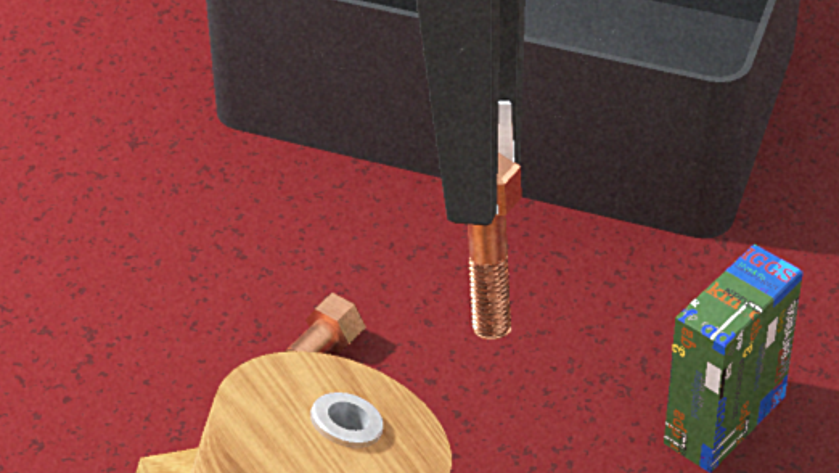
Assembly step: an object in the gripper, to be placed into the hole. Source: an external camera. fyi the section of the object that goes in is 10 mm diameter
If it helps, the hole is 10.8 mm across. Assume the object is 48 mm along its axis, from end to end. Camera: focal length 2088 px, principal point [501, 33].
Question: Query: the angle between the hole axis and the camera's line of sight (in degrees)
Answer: 53°
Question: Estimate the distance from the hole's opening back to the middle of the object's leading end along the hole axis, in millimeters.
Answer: 17.1 mm
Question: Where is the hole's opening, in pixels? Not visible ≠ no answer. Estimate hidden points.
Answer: [348, 416]
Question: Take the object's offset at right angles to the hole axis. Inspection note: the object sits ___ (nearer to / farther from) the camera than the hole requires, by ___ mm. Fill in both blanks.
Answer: Farther from, 32.7 mm
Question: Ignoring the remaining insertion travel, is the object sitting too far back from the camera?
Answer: Yes.
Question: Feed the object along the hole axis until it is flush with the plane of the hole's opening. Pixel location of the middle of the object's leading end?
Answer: [472, 381]
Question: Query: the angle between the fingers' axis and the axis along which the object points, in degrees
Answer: 0°
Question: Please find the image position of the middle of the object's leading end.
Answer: [492, 329]
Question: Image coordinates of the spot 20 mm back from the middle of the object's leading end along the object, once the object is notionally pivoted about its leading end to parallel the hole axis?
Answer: [517, 267]
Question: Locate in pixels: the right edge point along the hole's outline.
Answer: [369, 423]
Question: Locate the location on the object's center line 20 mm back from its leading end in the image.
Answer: [488, 263]
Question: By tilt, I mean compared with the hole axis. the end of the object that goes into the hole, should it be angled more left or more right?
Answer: left
